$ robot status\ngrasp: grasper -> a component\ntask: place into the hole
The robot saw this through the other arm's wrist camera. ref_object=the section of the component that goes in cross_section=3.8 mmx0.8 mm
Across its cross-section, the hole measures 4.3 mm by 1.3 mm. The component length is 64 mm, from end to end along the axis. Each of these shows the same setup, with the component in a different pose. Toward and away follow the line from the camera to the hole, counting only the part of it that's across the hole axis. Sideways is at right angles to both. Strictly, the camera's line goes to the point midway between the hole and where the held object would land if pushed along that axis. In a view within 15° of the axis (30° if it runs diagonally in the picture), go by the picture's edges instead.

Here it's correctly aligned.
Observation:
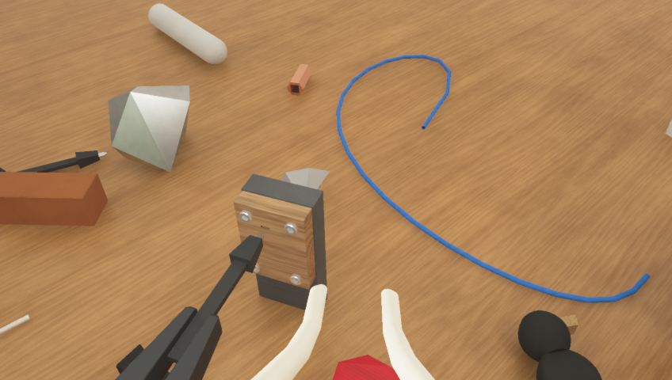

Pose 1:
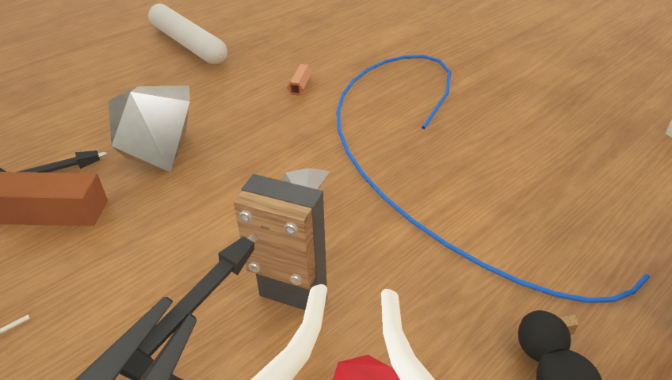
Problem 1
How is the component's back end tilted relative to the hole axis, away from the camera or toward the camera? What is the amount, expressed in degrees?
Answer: away, 5.7°

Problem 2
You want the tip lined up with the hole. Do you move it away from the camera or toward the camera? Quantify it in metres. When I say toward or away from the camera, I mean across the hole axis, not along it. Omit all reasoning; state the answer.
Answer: toward, 0.0025 m

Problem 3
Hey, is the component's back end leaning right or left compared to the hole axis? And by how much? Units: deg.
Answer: left, 8.8°
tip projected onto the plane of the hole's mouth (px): [260, 228]
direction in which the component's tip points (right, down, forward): [0.52, -0.58, 0.63]

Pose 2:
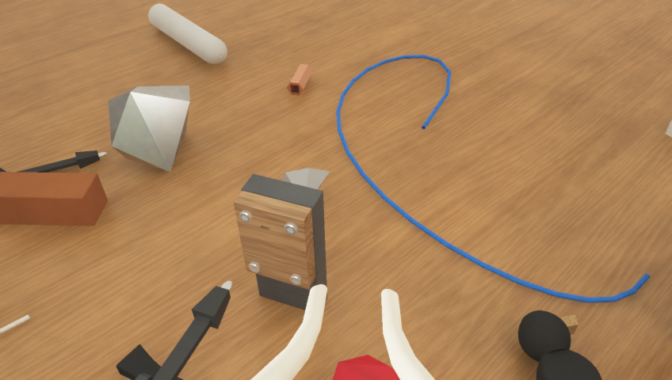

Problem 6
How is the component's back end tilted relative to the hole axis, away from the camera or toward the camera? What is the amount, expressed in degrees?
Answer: 0.0°

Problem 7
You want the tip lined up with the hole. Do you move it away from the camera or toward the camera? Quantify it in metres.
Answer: toward, 0.0017 m

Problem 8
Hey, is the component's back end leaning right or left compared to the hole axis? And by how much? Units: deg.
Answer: 0.0°
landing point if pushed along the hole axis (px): [264, 230]
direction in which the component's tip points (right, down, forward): [0.36, -0.62, 0.70]

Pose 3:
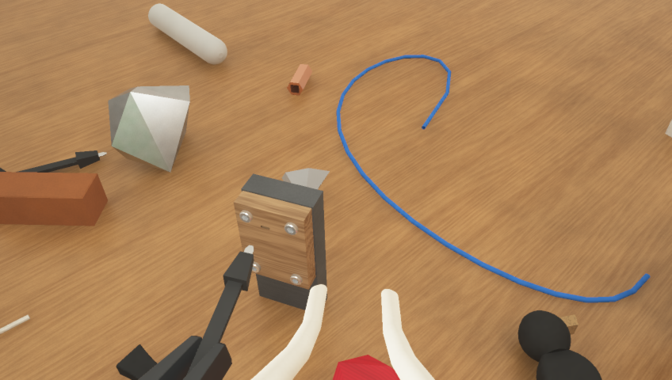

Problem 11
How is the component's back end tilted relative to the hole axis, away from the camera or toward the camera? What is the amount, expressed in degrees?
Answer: away, 1.3°

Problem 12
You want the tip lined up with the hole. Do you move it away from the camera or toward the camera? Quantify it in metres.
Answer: toward, 0.0012 m

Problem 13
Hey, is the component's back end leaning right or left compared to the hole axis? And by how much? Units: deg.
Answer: right, 9.6°
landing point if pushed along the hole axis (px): [263, 228]
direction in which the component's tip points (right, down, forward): [0.23, -0.72, 0.66]

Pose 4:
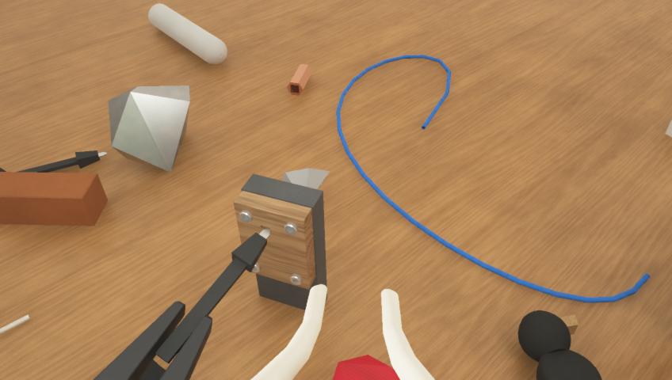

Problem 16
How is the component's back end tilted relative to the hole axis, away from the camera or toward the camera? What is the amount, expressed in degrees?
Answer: away, 14.6°

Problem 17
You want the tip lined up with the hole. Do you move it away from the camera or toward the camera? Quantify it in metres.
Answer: away, 0.0024 m

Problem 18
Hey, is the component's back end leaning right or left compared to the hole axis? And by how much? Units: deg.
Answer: left, 5.4°
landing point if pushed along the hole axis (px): [270, 226]
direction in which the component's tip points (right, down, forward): [0.53, -0.68, 0.50]

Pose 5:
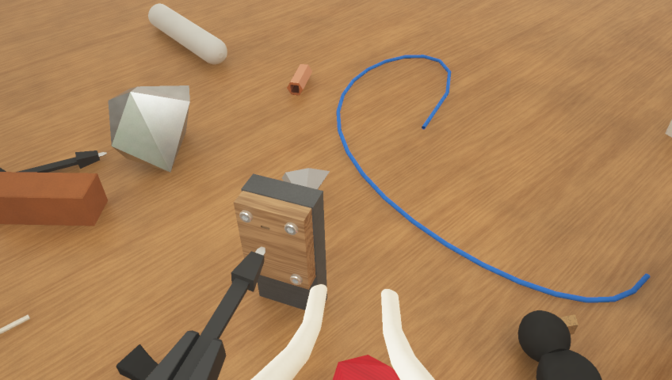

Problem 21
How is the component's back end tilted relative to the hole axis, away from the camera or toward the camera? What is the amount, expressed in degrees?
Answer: away, 1.0°

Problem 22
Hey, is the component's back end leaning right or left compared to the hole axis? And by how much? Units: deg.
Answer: right, 1.9°
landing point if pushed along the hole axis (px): [274, 231]
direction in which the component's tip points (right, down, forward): [0.34, -0.65, 0.68]

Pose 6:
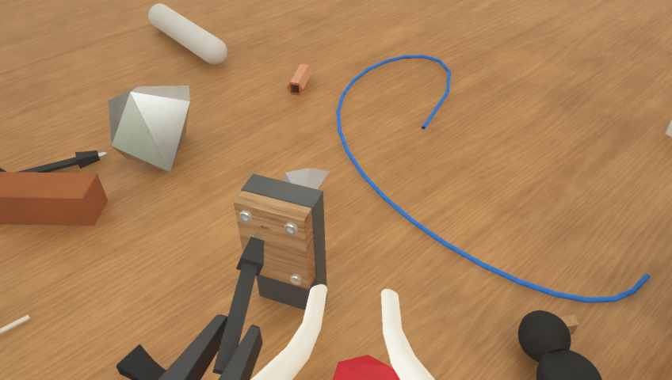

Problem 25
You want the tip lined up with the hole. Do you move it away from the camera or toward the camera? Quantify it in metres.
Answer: toward, 0.0012 m

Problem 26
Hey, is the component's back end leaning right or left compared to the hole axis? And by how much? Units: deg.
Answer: right, 14.5°
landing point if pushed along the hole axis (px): [262, 227]
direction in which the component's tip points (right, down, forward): [0.08, -0.66, 0.75]

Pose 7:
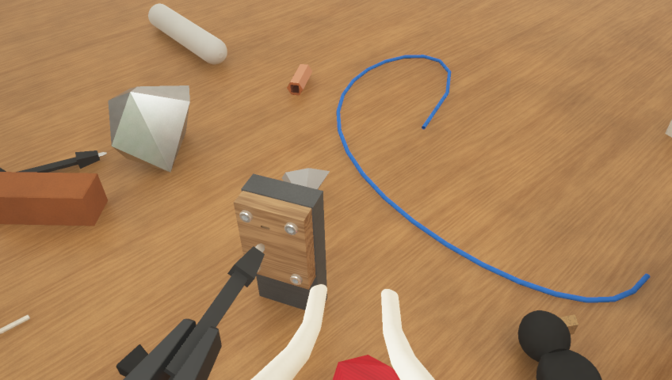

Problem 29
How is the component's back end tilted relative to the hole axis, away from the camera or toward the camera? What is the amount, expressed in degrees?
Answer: toward, 3.3°

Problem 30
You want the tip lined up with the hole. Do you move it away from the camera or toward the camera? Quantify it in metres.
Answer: away, 0.0016 m
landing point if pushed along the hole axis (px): [272, 229]
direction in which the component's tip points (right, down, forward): [0.35, -0.58, 0.74]
